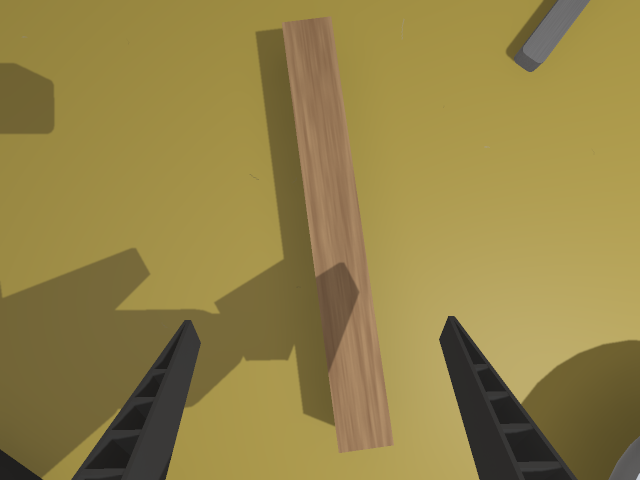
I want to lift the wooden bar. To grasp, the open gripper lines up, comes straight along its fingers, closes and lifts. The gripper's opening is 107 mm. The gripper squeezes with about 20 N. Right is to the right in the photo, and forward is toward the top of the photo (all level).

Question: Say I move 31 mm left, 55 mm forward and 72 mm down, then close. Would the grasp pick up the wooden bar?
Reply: No

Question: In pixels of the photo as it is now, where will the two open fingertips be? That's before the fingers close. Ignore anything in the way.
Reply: (193, 225) and (353, 223)

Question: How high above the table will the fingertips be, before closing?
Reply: 12 mm
